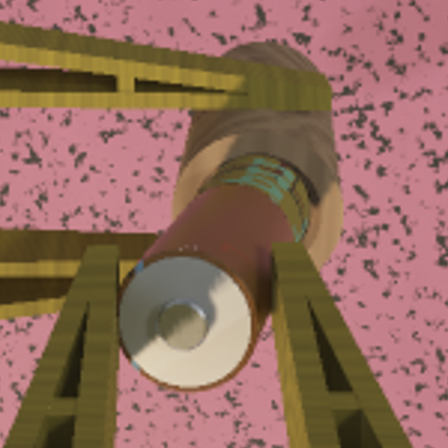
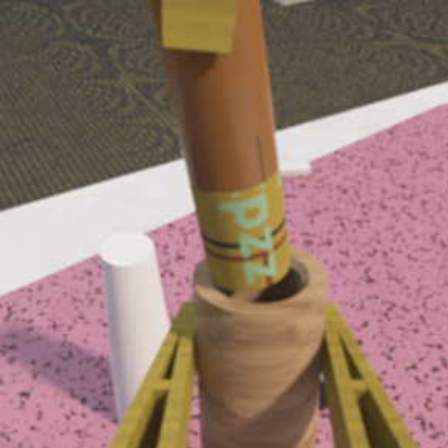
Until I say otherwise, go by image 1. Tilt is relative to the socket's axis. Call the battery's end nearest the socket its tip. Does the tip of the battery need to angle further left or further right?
Further left
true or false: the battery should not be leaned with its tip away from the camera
true
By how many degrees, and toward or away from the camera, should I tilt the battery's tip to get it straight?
8 degrees, toward the camera.
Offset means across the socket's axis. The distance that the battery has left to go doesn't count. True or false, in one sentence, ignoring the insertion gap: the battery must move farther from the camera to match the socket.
True, it must move farther from the camera.
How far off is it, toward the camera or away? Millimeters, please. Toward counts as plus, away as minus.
+2 mm
